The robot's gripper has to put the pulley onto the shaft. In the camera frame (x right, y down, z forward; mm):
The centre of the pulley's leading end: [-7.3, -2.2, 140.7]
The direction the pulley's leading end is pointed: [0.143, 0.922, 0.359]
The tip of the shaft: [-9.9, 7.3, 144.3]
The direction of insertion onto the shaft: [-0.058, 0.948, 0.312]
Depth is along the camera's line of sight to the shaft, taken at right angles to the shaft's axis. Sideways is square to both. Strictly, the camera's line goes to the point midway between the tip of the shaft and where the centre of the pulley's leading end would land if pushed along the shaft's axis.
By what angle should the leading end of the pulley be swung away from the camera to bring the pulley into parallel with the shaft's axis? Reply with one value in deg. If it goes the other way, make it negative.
-3

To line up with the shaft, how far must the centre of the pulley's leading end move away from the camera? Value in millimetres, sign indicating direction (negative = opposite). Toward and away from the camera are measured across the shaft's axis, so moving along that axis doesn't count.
1

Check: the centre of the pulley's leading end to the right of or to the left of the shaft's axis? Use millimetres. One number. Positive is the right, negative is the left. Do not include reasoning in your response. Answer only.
2

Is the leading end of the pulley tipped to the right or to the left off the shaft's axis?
right
